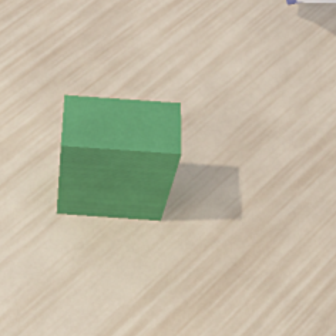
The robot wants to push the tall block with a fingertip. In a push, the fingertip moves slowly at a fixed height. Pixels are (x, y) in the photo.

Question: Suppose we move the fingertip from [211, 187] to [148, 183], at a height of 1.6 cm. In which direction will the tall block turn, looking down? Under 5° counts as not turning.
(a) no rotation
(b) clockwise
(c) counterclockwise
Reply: a
